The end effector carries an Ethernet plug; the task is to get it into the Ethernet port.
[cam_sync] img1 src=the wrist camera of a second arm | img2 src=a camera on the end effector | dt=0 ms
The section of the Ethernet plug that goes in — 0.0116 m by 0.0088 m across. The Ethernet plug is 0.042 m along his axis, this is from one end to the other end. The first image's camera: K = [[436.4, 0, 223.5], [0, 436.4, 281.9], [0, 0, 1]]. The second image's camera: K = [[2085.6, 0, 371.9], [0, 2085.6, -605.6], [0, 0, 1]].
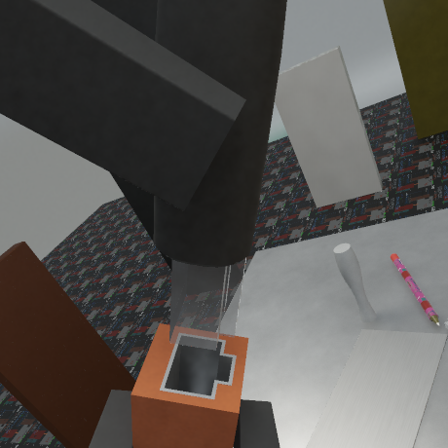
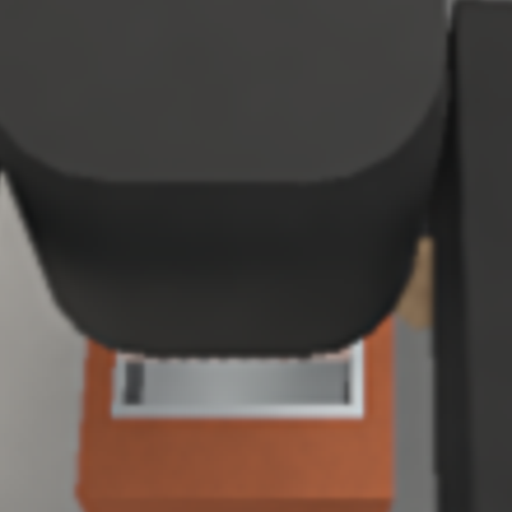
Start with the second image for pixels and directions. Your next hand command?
It's lined up and straight, so guide it straight in.
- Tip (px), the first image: (199, 321)
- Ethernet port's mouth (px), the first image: (195, 363)
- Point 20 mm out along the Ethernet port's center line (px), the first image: (203, 258)
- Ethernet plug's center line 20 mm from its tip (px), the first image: (210, 198)
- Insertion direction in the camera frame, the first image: [-0.10, 0.82, 0.56]
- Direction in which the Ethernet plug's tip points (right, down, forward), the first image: [-0.10, 0.82, 0.56]
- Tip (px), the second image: (236, 291)
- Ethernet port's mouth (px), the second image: (240, 332)
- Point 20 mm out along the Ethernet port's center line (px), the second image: (232, 240)
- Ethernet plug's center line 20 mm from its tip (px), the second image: (228, 185)
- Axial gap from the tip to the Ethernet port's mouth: 9 mm
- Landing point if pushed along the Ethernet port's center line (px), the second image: (239, 329)
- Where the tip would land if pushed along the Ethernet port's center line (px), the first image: (196, 363)
